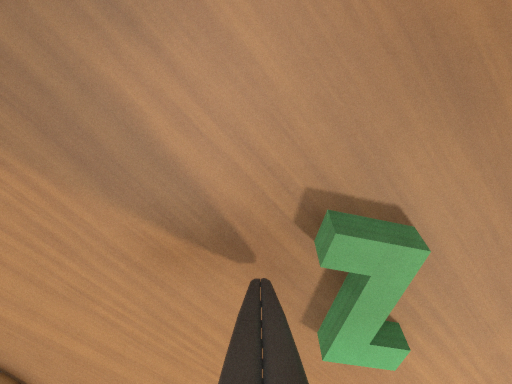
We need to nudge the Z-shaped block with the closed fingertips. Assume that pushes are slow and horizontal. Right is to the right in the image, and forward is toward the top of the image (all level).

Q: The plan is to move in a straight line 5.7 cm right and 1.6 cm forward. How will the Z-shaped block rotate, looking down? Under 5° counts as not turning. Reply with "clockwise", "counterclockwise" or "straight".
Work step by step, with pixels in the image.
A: The push goes from (260, 281) to (407, 250).
In the image, it goes mostly right.
The center of mass is at (364, 298).
The push's line passes above the center of mass.
Pushing right, above the center of mass, turns it clockwise.
Answer: clockwise

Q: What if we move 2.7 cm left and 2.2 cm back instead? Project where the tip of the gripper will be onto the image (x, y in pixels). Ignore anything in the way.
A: (200, 316)

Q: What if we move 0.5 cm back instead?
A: (260, 290)
